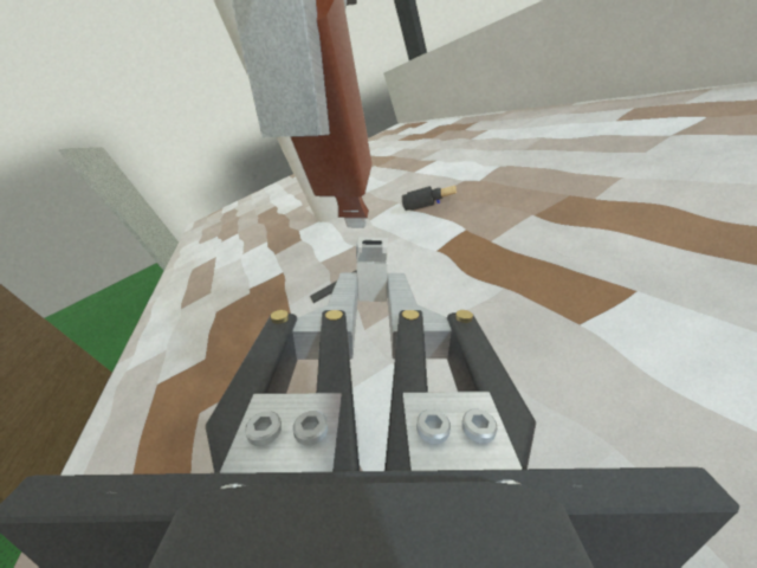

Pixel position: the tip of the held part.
[356, 224]

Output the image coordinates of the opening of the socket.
[372, 242]

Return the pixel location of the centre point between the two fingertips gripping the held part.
[317, 133]

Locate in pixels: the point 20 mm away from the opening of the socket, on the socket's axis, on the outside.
[371, 185]

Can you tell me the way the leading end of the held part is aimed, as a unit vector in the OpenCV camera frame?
[0.13, 0.50, 0.86]

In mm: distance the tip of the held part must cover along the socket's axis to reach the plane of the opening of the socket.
10 mm

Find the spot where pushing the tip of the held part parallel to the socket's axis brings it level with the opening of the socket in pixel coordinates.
[357, 251]

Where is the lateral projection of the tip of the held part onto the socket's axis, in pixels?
[371, 216]

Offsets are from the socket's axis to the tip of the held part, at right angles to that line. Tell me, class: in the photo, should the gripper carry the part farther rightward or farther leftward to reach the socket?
It should carry it farther rightward.

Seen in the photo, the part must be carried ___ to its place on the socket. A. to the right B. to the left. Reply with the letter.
A

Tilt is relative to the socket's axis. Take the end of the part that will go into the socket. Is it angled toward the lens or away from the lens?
Away from the lens

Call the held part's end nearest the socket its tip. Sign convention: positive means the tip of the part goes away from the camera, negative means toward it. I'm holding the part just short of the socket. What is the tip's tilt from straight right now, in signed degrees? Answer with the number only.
25.0

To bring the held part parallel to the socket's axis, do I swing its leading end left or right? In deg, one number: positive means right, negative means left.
-8.6

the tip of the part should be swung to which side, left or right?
left

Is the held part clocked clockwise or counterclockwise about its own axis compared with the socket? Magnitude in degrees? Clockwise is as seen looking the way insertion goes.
Can't tell exactly from this view: probably between 21.0° clockwise and 7.0° counterclockwise. A closer look or another angle would help.

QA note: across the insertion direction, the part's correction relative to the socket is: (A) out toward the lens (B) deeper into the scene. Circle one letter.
B

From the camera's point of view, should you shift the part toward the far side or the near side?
The far side

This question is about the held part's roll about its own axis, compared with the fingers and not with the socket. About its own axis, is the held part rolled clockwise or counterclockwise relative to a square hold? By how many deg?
Unclear from this view: somewhere between 33.0° clockwise and 5.0° clockwise. I'd look again from closer, or from another side.
